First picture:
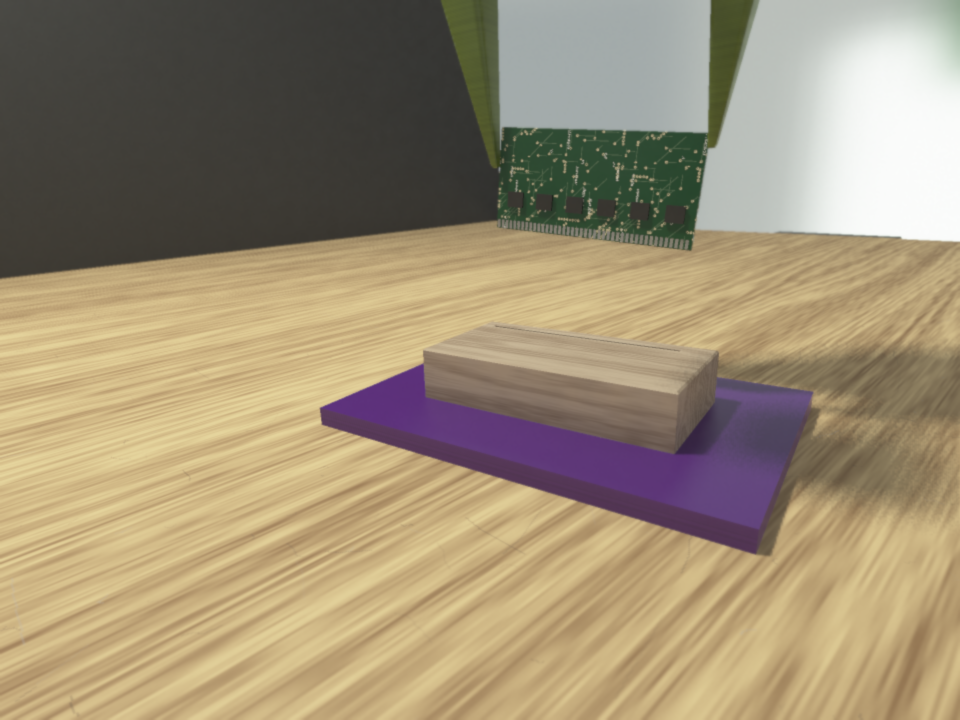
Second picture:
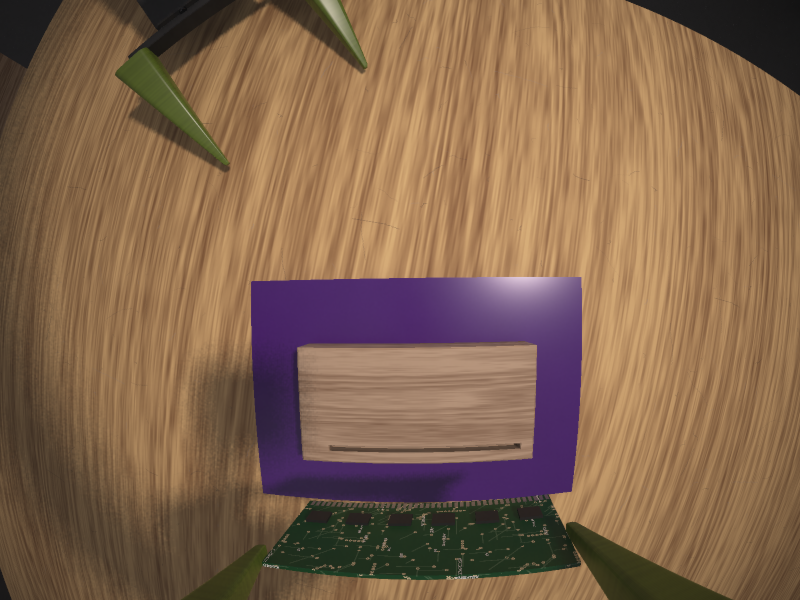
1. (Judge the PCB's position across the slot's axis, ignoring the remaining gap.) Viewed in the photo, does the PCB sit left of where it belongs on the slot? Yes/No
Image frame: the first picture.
No
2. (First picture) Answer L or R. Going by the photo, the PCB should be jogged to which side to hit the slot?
L
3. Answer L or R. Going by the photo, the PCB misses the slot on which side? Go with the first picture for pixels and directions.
R
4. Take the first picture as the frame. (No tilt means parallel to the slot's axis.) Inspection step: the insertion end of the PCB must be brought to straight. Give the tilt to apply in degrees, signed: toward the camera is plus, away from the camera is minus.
2.5°
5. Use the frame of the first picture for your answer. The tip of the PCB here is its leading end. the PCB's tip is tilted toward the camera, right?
no
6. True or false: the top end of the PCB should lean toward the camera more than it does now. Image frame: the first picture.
False
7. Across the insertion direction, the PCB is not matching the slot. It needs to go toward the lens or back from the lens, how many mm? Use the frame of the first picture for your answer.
Toward the lens, 5.0 mm.
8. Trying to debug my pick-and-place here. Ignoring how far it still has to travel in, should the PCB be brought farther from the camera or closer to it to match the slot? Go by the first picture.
Closer
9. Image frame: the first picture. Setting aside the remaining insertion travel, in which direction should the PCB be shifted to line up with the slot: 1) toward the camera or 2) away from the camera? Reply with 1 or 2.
1
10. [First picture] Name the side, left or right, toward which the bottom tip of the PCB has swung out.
left
